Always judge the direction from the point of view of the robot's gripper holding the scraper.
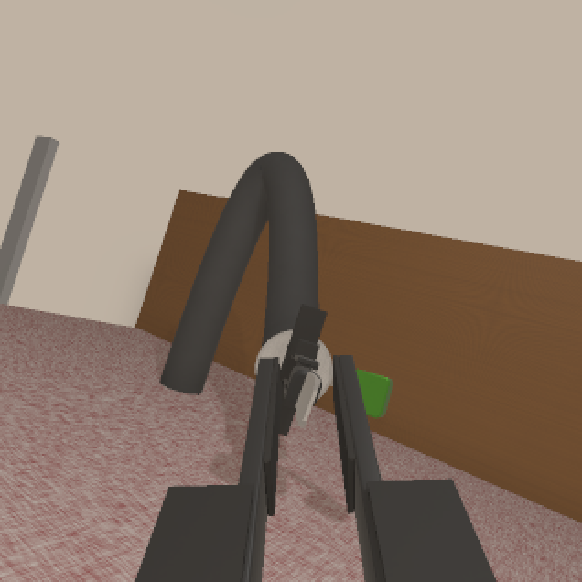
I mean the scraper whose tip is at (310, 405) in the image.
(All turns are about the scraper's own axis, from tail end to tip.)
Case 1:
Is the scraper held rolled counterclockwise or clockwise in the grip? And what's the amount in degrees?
2 deg counterclockwise
